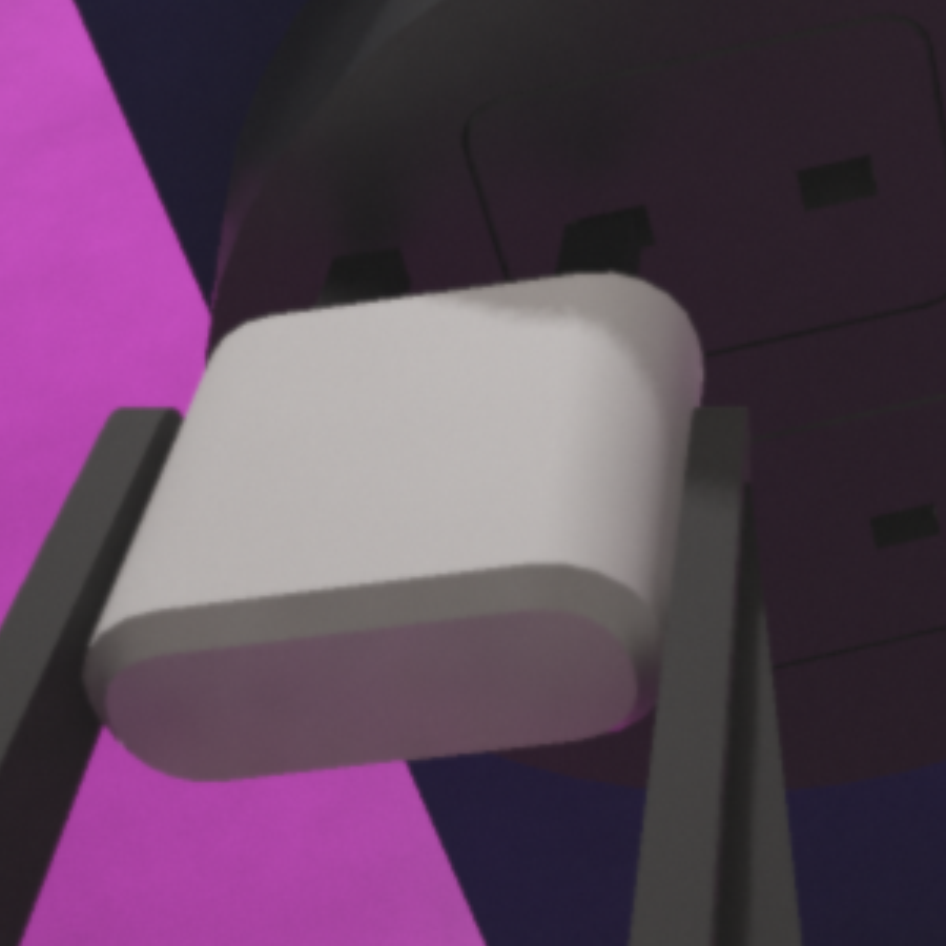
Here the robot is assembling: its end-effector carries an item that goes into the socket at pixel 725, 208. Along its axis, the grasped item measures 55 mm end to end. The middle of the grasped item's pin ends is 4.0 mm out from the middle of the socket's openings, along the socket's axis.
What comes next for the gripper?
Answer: Swing the item's rear end 10 degrees to the right and 3 degrees away from the viewer, pivoting on its tip. Shift the item 22.5 mm to the right and 1.3 mm away from the viewer. Then guide it straight in.
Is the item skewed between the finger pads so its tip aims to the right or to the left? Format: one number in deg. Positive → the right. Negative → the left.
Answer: 0
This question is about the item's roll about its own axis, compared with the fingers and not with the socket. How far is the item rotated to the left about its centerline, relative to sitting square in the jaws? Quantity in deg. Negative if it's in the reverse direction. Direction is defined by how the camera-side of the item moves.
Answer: 10
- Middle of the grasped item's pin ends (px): (488, 250)
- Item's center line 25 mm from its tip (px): (442, 425)
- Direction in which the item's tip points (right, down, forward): [0.00, -0.53, 0.85]
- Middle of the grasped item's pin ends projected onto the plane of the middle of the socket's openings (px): (487, 224)
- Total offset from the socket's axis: 22.5 mm
